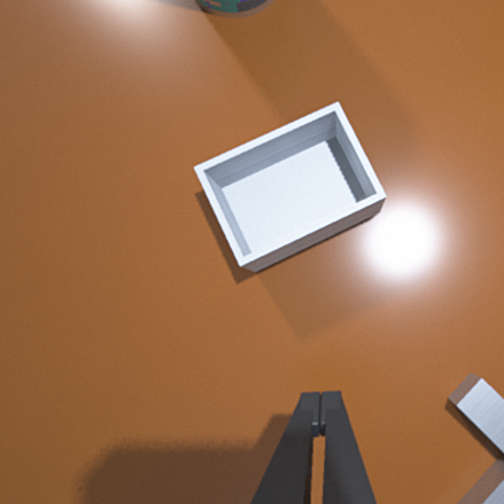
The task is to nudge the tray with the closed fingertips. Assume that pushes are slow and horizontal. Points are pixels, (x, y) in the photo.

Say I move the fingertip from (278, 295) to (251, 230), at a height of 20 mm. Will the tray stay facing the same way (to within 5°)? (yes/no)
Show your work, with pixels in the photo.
In the photo, it goes mostly up.
The center of mass is at (295, 193).
The push's line passes left of the center of mass.
Pushing up, left of the center of mass, turns it clockwise.
Answer: no
